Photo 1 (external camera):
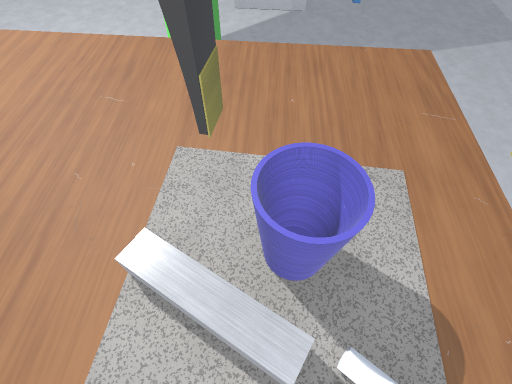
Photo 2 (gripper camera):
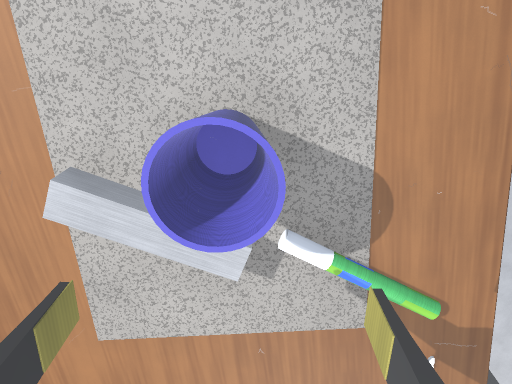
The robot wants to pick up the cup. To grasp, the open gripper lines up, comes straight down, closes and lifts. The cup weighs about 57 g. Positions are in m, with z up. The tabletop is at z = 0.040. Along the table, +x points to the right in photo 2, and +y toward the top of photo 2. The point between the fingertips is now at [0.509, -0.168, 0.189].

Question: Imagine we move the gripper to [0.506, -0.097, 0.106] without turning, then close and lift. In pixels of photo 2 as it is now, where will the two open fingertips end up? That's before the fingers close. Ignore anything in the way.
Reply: [120, 77] and [331, 83]

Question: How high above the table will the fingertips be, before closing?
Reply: 0.066 m

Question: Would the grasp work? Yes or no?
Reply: No

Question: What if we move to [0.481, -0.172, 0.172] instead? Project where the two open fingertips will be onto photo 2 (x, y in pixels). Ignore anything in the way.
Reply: [27, 282] and [285, 287]

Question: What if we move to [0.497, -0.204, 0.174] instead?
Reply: [77, 347] and [321, 352]

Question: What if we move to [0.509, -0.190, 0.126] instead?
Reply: [134, 261] and [331, 266]

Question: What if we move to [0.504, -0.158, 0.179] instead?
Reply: [71, 261] and [349, 267]

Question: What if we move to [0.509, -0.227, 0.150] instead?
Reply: [129, 347] and [334, 351]

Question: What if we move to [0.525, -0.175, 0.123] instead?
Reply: [164, 233] and [362, 237]
